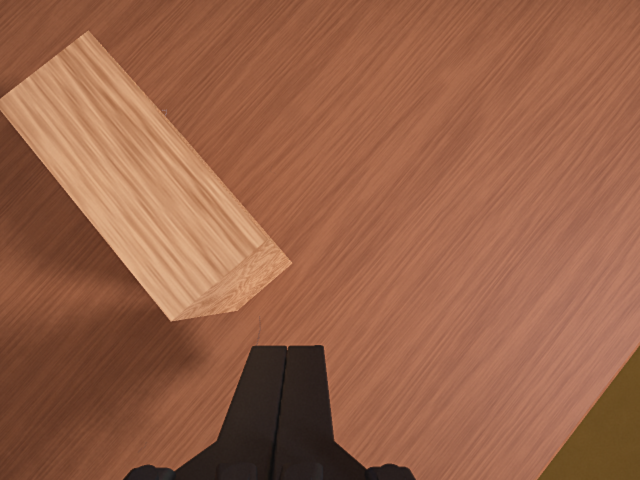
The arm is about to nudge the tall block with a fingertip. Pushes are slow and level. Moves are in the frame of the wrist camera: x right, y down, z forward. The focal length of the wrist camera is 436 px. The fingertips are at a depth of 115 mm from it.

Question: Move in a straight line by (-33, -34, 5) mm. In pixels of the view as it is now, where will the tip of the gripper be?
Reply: (171, 253)

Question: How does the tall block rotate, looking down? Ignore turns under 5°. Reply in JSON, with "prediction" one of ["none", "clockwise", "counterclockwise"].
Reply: {"prediction": "clockwise"}
